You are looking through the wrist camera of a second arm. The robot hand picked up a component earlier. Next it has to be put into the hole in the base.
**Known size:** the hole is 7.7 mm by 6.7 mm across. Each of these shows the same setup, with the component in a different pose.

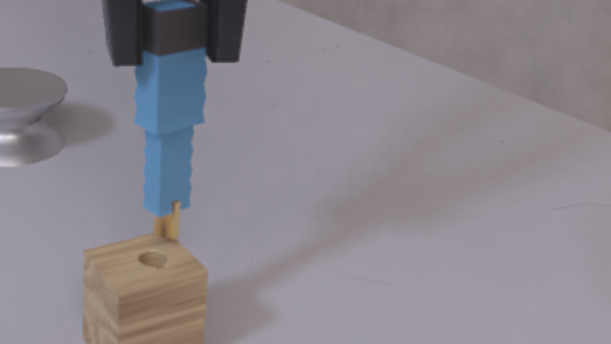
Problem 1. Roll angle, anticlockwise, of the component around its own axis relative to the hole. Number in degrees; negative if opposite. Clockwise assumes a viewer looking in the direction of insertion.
8
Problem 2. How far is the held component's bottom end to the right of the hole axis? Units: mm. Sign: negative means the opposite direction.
3
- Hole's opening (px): (152, 258)
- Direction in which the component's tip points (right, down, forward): [-0.03, 0.95, 0.30]

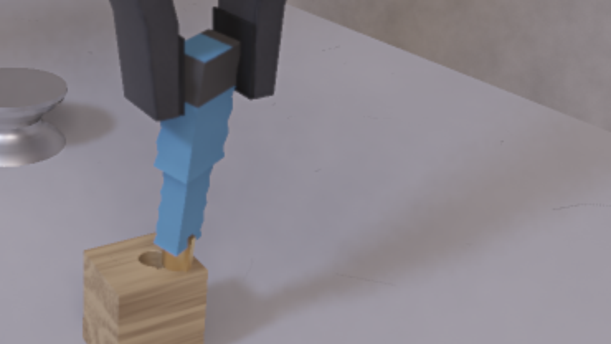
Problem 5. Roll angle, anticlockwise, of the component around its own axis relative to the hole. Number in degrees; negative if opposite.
25
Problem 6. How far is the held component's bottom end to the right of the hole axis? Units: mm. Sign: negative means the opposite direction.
5
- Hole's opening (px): (152, 258)
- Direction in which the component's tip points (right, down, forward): [-0.11, 0.88, 0.46]

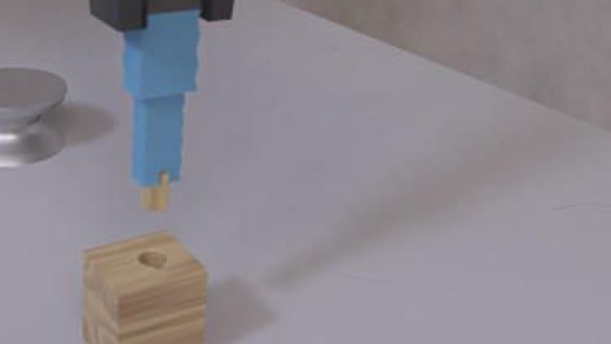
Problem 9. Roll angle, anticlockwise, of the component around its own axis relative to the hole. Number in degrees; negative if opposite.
0
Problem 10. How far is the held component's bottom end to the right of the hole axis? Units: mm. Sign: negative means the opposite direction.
0
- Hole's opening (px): (152, 258)
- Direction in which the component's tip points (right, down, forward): [-0.04, 0.95, 0.32]

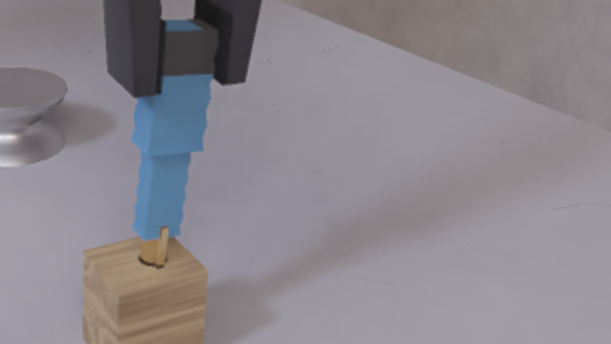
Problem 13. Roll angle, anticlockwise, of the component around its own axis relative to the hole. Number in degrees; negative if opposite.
-2
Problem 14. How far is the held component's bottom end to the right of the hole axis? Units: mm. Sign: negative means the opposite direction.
0
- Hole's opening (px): (152, 258)
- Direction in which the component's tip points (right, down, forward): [-0.12, 0.95, 0.30]

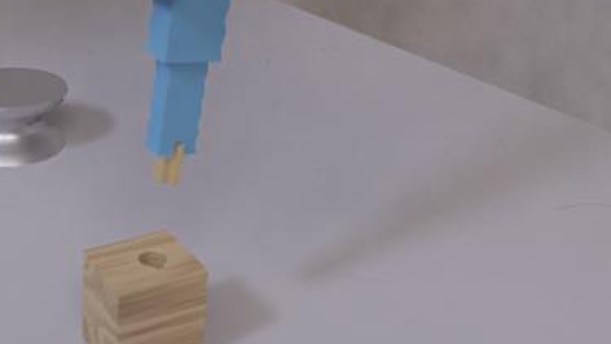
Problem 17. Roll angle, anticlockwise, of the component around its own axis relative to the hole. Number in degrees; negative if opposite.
0
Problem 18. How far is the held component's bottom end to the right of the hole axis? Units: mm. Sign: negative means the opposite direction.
2
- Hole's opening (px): (152, 258)
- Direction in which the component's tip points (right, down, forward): [-0.13, 0.95, 0.28]

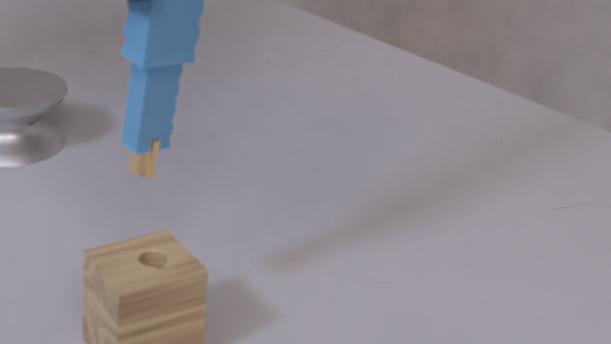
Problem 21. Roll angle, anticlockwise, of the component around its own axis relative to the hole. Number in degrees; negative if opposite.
7
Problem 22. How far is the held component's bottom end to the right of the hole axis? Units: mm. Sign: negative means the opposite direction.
-3
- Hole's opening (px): (152, 258)
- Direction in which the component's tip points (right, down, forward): [-0.14, 0.92, 0.38]

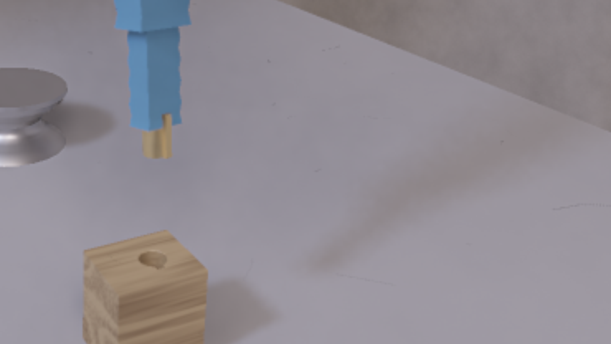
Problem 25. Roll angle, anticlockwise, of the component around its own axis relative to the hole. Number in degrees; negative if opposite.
13
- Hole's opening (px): (152, 258)
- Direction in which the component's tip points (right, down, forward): [0.02, 0.98, 0.18]

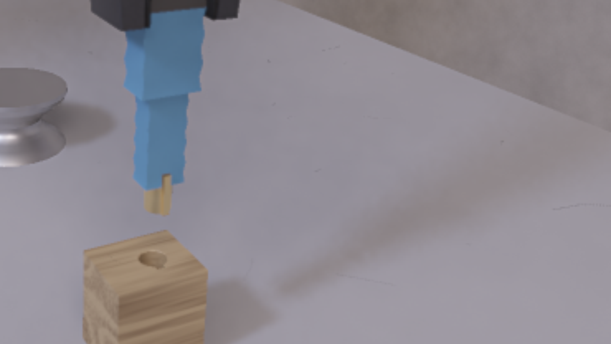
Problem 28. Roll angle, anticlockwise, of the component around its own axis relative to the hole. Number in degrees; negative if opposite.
0
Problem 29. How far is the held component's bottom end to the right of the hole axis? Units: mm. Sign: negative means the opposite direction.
1
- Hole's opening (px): (152, 258)
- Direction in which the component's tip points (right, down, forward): [-0.04, 0.94, 0.34]
